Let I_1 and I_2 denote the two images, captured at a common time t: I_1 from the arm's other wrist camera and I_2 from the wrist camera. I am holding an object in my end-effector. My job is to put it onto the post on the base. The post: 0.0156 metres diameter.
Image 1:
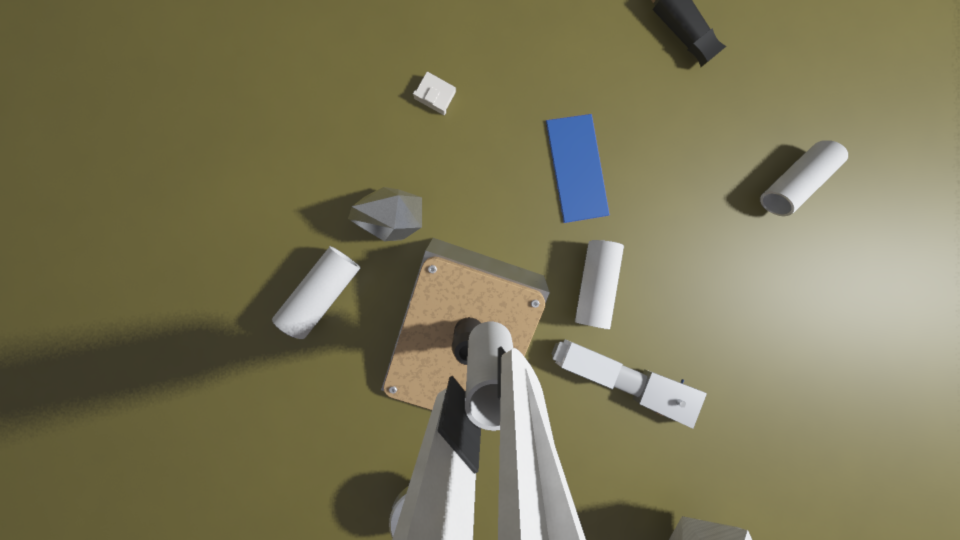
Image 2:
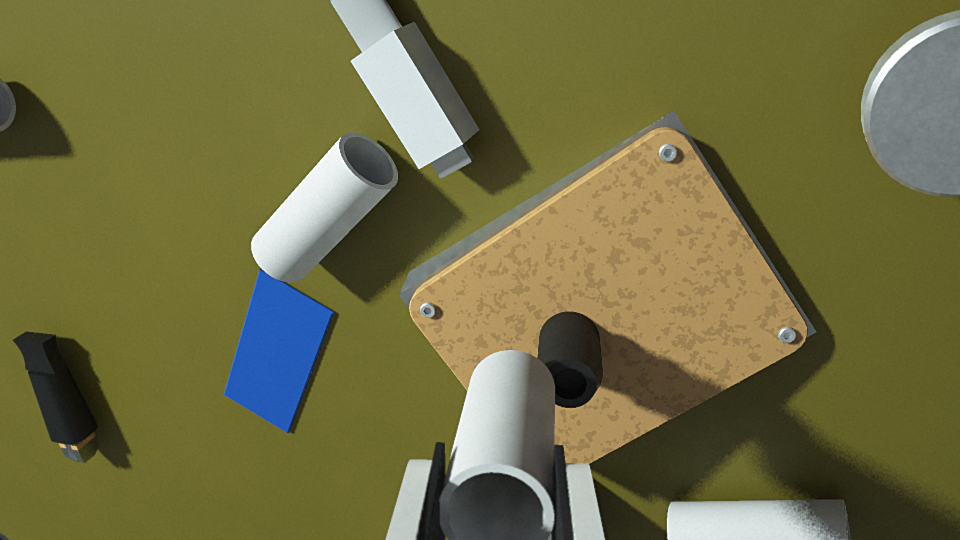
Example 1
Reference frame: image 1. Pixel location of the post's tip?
(467,353)
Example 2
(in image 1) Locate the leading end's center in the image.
(490,341)
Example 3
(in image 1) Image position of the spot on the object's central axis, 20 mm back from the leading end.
(491,363)
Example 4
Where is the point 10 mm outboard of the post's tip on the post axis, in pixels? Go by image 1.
(466,363)
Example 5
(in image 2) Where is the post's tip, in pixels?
(569,384)
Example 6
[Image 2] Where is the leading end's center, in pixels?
(512,389)
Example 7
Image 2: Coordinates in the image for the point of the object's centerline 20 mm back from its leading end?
(506,433)
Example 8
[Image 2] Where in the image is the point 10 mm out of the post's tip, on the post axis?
(569,405)
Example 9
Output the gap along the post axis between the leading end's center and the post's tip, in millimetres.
3
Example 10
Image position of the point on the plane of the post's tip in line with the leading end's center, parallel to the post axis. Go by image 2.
(513,382)
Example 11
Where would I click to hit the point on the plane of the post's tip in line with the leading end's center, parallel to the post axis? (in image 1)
(489,338)
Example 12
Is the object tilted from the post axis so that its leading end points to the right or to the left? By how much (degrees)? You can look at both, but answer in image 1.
0 deg
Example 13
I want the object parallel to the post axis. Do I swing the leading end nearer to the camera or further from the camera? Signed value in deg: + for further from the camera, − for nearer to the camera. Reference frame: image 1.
+1
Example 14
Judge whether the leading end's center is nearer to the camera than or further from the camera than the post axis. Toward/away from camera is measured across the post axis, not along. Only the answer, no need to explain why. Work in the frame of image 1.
nearer
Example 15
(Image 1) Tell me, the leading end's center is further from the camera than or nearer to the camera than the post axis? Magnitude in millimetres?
8 mm nearer
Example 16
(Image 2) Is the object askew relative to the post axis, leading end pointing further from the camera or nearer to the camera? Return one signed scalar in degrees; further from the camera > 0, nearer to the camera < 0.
+1
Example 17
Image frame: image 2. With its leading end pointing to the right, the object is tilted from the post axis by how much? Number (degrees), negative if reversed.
-1
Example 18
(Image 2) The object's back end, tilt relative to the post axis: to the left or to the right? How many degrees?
1 deg right
